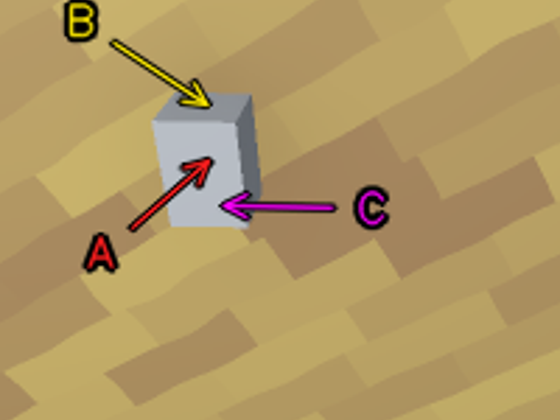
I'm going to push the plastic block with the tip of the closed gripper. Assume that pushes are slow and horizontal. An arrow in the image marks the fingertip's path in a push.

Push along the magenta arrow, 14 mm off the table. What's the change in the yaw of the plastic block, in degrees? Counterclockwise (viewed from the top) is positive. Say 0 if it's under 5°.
-44
